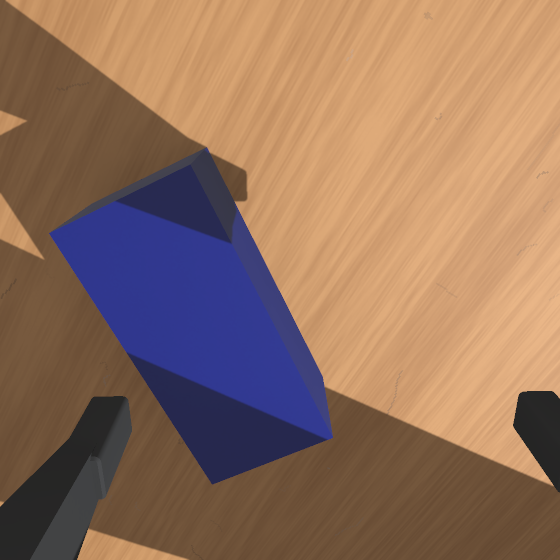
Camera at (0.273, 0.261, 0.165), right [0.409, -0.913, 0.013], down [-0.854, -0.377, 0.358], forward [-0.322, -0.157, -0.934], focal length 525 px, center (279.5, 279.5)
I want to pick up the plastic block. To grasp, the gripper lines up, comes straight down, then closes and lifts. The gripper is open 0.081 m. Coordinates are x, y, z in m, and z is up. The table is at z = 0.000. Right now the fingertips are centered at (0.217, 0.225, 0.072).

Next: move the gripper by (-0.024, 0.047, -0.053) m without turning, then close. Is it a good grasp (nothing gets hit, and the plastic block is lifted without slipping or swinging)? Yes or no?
No

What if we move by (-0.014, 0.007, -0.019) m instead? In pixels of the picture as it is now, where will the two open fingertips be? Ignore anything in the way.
(106, 401) and (429, 397)

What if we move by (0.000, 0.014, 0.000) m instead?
(64, 390) and (456, 385)

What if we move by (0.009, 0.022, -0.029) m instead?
(85, 286) and (410, 282)

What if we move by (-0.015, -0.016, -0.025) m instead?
(194, 422) and (493, 418)

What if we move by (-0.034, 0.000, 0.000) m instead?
(84, 527) and (433, 522)
